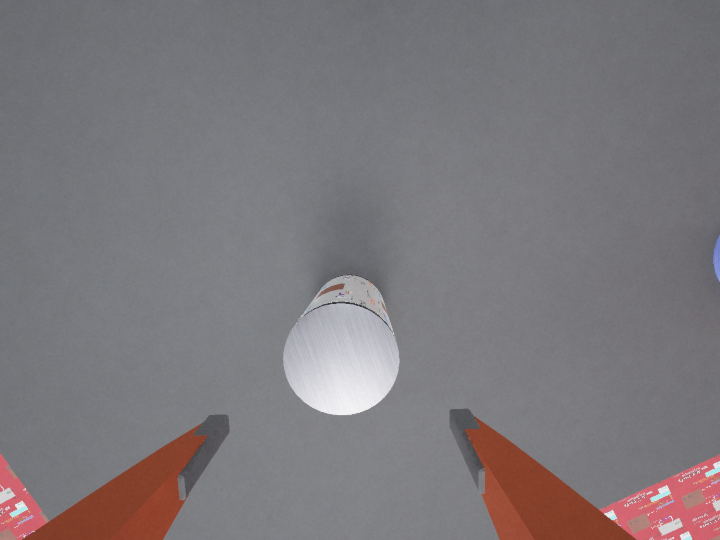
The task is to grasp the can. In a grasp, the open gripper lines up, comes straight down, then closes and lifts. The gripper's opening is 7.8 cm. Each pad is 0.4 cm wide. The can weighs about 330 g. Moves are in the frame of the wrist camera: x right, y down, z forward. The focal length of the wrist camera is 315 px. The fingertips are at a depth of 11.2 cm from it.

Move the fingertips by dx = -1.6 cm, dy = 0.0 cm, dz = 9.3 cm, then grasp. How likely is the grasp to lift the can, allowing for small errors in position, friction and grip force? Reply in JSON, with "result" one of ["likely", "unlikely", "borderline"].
{"result": "unlikely"}

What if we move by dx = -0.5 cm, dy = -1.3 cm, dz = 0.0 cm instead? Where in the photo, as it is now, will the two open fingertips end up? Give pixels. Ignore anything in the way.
[215, 385] and [435, 380]

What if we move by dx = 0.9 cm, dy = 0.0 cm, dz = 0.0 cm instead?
[255, 423] and [475, 418]

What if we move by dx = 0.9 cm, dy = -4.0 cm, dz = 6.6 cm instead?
[293, 296] and [430, 292]

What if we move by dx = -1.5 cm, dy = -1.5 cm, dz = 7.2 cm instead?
[255, 337] and [388, 333]

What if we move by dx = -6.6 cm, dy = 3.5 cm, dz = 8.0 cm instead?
[176, 416] and [303, 413]

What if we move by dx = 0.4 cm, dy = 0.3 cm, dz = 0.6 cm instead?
[248, 424] and [456, 419]

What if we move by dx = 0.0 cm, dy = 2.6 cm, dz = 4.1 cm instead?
[264, 435] and [425, 432]
